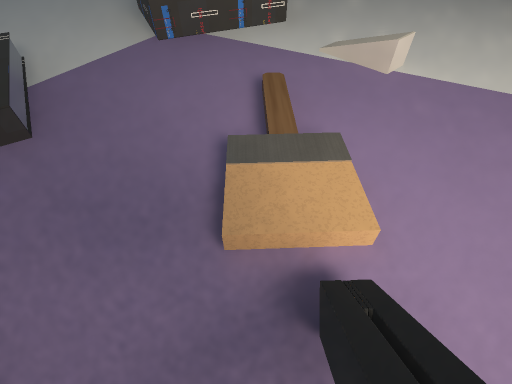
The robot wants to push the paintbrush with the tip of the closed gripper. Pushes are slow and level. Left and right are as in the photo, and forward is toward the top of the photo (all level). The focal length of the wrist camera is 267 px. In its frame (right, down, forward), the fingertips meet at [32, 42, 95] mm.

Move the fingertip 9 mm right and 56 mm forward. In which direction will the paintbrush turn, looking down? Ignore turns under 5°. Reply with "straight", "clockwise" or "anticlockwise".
anticlockwise
